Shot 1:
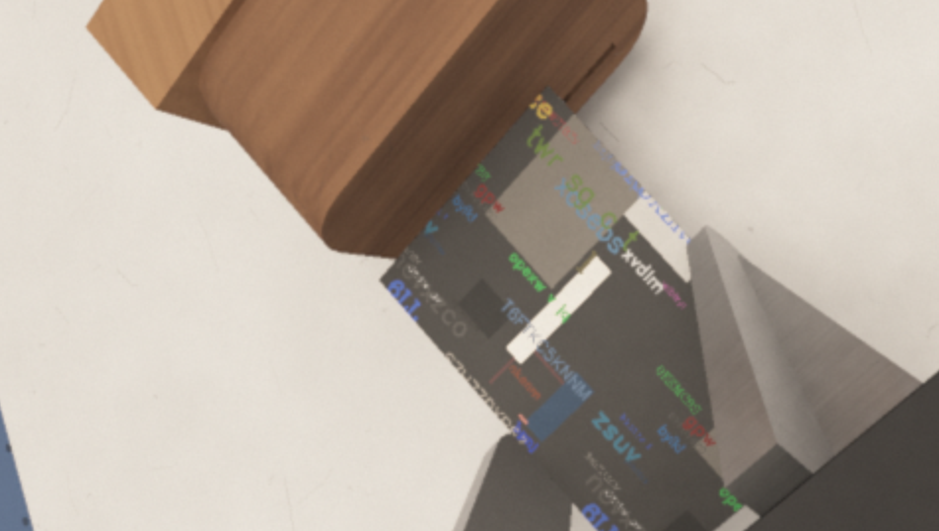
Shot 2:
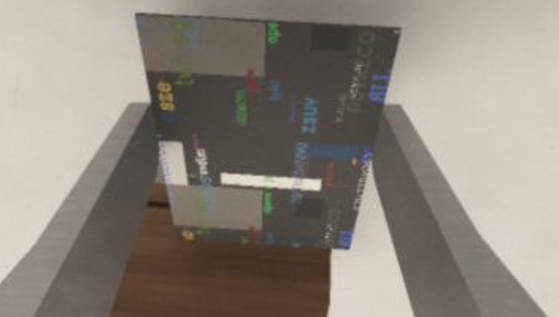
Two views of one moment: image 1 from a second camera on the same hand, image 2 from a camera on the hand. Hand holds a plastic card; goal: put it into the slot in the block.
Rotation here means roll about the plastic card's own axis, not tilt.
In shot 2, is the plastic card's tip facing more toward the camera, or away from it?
away
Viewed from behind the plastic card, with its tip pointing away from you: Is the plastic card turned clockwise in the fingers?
yes
